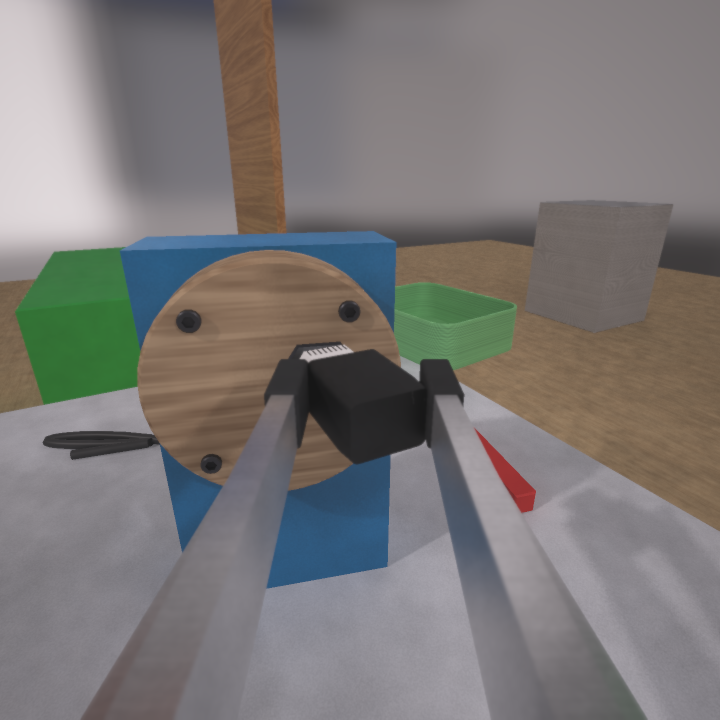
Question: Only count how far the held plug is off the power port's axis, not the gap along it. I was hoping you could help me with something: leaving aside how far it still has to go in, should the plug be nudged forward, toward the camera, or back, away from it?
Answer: back
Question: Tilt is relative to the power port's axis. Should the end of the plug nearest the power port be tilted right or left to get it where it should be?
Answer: right
